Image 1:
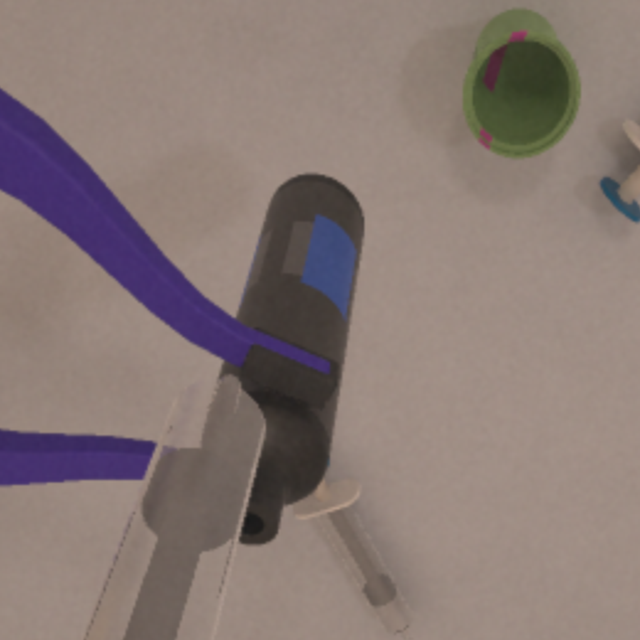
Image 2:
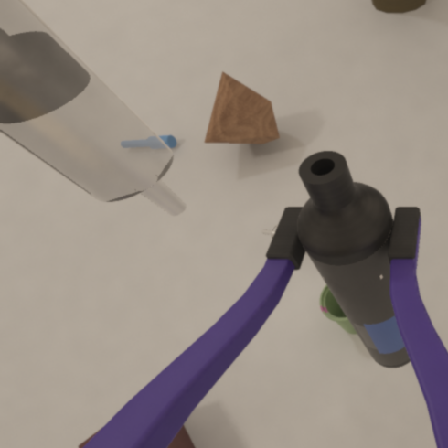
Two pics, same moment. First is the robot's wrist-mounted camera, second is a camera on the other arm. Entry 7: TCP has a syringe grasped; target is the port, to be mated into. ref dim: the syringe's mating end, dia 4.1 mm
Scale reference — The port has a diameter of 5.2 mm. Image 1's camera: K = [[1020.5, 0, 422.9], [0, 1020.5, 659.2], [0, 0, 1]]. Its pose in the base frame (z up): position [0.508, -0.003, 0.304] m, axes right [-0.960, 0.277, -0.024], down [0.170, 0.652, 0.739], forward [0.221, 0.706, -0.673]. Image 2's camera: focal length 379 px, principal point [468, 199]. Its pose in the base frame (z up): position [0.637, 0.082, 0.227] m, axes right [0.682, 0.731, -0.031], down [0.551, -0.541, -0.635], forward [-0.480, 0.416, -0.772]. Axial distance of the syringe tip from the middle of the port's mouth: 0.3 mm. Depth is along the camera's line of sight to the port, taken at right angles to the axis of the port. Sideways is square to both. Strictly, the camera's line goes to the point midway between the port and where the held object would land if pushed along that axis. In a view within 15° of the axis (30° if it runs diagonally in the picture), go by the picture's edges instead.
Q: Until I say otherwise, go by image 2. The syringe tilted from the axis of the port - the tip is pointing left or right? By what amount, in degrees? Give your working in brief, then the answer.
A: Tip at [177, 209]
30 mm back along its center line: [23, 78]
If it were straight, that would be at [47, 74]
The difference has a component of 25.4 px left
At about 9.46 px/mm, that's 25.4 / 9.46 = 2.7 mm
Its back end leans asin(2.7 / 30) = 5° that way, so its tip points right
Answer: 5° right
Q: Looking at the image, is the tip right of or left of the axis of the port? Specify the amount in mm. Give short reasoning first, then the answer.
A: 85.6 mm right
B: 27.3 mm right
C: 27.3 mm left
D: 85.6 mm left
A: Tip at [177, 209], port at [322, 166]
Gap along the axis ≈ 0.3 mm
Pushed straight in, it lands at [178, 210]
Its miss has a component of 145.0 px left
Scale that way ≈ 5.31 px/mm
Offset = 145.0 / 5.31 = 27.3 mm
Answer: C
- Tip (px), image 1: [230, 384]
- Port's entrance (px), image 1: [249, 523]
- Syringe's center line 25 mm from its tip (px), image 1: [201, 477]
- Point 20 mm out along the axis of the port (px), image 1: [230, 607]
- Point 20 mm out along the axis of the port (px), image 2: [289, 87]
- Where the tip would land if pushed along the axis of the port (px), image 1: [231, 383]
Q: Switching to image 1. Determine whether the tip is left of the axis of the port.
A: Yes
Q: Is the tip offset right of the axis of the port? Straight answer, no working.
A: No
